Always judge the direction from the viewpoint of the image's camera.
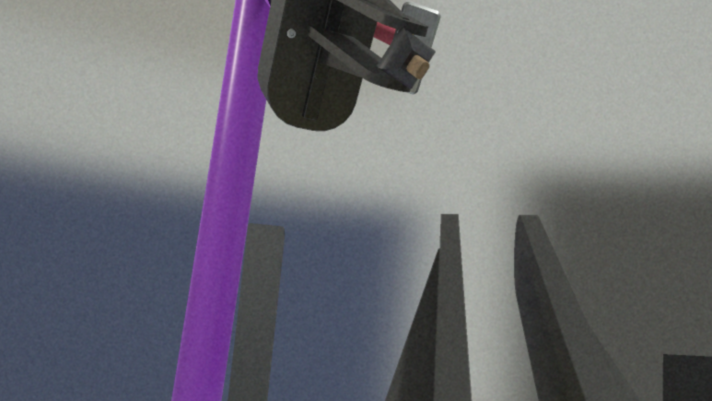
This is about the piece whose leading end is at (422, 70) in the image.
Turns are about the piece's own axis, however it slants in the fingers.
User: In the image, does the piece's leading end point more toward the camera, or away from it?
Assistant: Toward

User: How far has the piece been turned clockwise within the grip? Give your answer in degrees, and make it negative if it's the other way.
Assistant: +18
